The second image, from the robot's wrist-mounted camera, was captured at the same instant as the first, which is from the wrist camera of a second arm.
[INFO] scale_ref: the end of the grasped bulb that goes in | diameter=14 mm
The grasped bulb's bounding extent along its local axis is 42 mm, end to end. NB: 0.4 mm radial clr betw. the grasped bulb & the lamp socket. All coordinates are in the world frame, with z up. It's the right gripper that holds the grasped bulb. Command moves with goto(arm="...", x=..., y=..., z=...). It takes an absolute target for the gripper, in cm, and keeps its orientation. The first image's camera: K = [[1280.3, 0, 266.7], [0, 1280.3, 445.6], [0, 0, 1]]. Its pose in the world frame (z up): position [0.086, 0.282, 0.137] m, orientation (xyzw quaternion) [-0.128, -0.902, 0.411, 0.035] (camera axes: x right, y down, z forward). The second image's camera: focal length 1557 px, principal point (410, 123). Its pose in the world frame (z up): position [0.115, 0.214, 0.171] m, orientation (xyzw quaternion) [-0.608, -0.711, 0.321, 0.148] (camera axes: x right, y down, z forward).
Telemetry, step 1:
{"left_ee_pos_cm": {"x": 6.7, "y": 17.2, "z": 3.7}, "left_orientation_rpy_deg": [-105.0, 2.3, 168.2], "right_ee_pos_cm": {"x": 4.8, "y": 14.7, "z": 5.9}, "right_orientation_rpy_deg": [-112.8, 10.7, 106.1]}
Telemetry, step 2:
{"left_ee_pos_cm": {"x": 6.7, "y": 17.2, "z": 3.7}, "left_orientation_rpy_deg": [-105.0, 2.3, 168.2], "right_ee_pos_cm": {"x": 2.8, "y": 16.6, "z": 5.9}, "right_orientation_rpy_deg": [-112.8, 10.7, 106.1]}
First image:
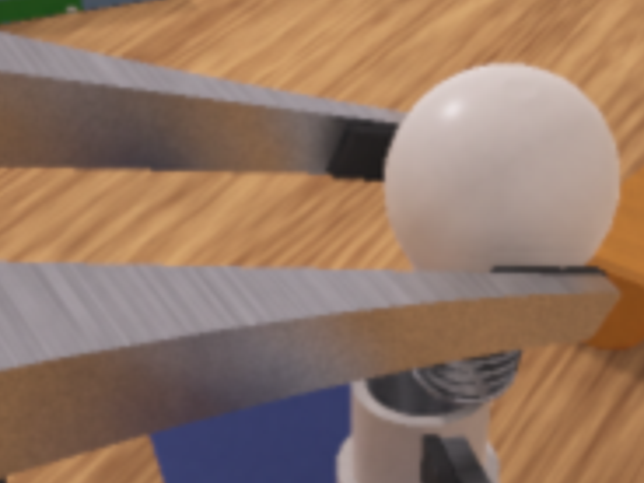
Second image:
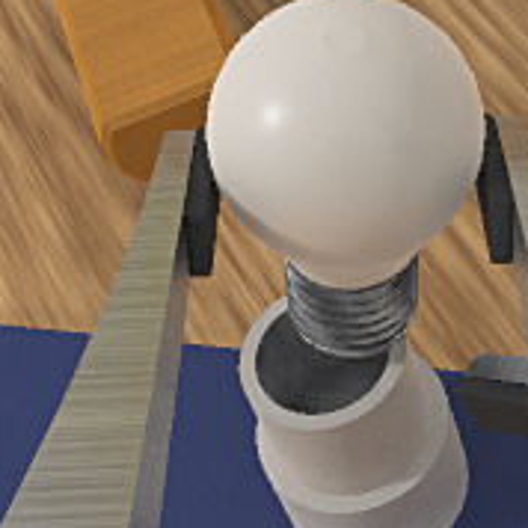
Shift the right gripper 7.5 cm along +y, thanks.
goto(arm="right", x=2.8, y=24.1, z=5.9)

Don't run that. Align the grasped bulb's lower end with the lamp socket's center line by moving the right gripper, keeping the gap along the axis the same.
goto(arm="right", x=3.2, y=16.3, z=5.9)

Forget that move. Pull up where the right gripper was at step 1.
{"x": 4.8, "y": 14.7, "z": 5.9}
